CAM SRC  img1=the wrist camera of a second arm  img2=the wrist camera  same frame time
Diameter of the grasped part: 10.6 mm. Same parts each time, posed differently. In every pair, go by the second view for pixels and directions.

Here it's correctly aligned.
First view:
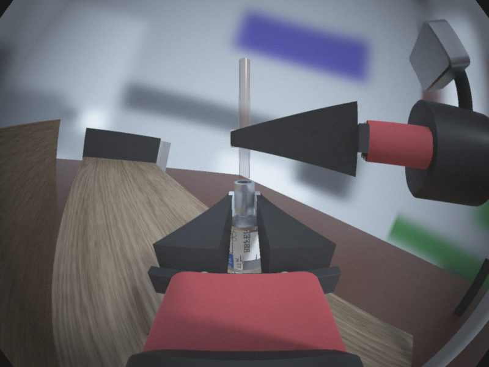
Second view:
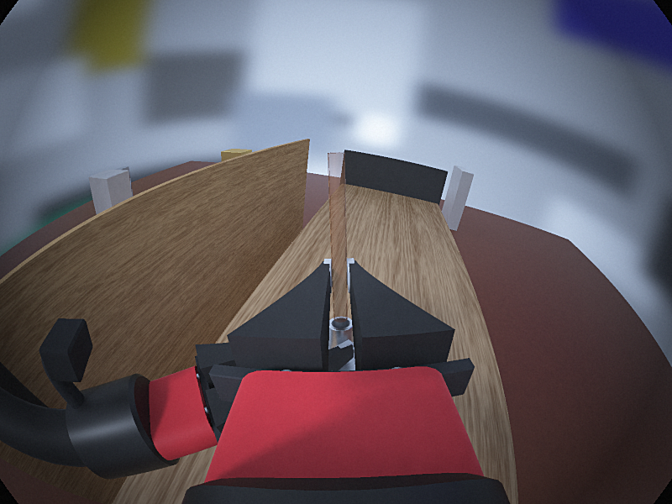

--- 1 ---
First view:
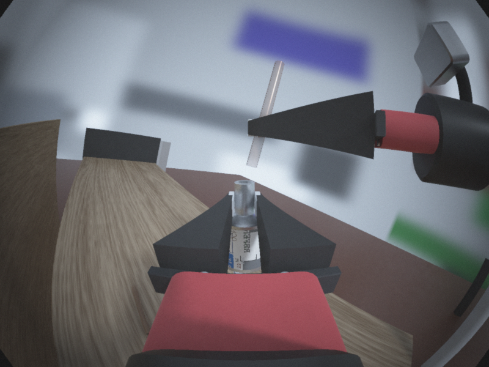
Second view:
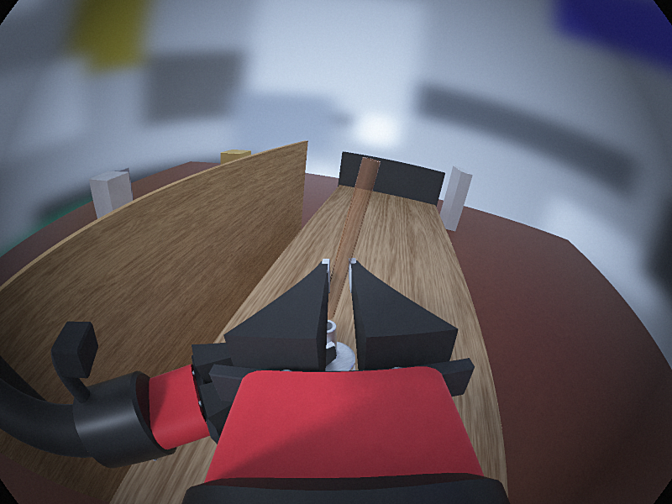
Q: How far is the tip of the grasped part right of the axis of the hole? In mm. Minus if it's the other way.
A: +3.1

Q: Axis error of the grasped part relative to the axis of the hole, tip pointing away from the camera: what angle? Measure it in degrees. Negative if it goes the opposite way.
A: +10

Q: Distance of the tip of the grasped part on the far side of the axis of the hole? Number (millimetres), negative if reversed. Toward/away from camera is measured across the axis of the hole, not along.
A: -5.7
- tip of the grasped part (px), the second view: x=327, y=314

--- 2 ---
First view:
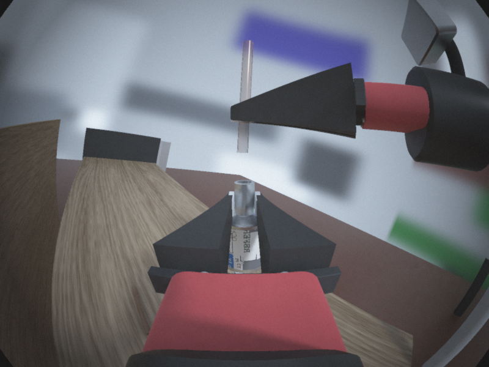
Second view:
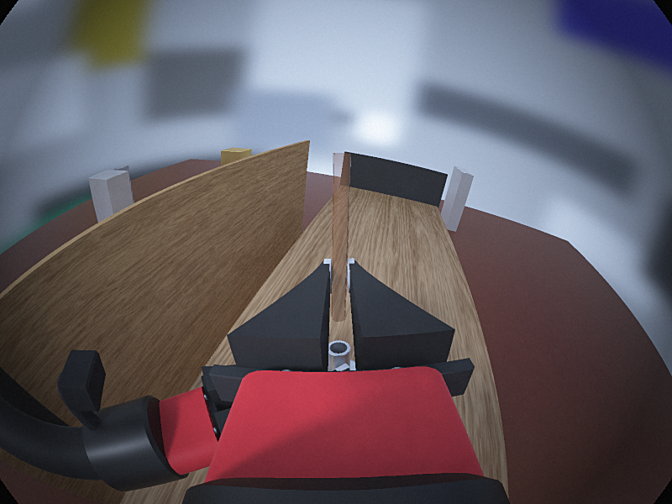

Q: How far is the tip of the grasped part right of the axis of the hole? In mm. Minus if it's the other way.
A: +0.4

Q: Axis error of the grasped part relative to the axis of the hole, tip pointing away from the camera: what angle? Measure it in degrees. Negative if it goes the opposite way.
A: +2

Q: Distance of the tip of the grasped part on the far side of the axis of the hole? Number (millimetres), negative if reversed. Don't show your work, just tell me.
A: +2.5
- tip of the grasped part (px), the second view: x=338, y=317

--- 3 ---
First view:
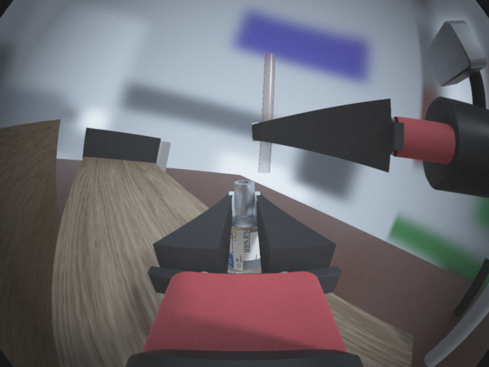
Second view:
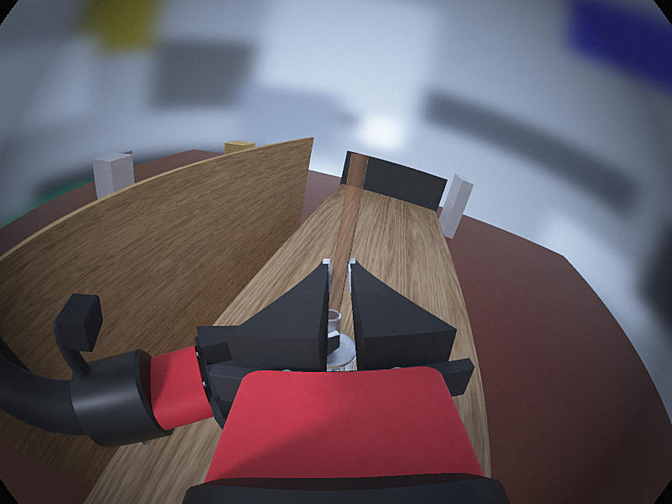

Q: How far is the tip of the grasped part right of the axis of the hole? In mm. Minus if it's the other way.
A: +1.3

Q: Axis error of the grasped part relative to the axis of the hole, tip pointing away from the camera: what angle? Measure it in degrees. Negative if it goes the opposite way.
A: 0

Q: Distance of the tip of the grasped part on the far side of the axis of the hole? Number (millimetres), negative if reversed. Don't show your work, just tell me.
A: -20.1
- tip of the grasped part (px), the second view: x=331, y=317

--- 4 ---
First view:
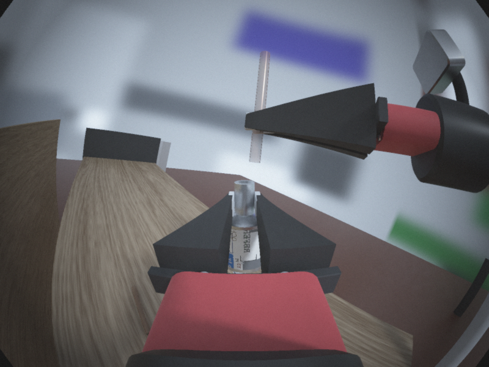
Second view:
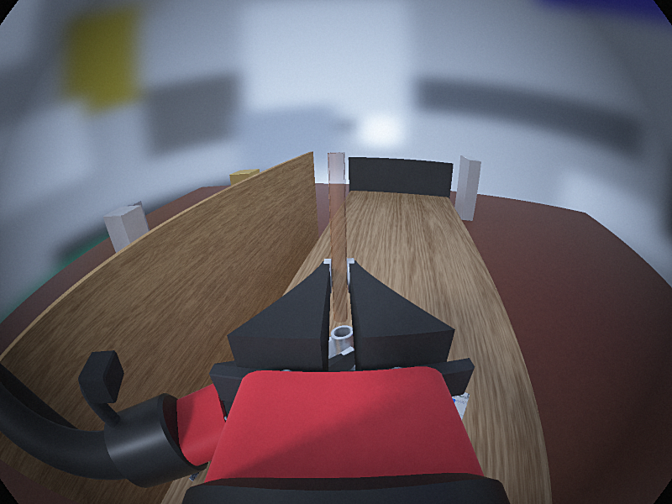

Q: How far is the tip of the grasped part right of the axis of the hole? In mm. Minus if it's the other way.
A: +0.9

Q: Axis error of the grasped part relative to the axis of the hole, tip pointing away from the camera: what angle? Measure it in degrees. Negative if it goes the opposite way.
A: +3

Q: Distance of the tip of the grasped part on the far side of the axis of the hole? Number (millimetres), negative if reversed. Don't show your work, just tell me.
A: -9.9
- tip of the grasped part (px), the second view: x=340, y=318
